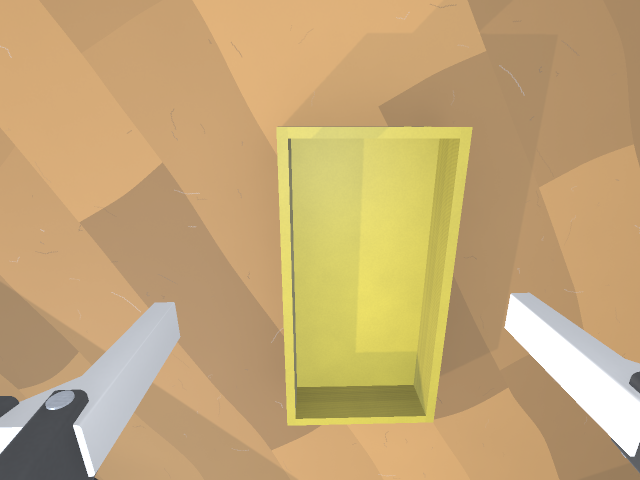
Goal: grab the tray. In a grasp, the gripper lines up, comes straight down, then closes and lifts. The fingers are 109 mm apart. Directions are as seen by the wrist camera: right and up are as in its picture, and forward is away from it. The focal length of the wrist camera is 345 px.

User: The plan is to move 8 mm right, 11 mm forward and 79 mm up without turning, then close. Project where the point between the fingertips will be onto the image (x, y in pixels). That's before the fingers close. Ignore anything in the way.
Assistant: [363, 90]

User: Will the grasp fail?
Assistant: Yes.

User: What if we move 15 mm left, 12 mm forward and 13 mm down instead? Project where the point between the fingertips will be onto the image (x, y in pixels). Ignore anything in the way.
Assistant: [299, 343]

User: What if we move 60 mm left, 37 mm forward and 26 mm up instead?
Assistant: [200, 238]
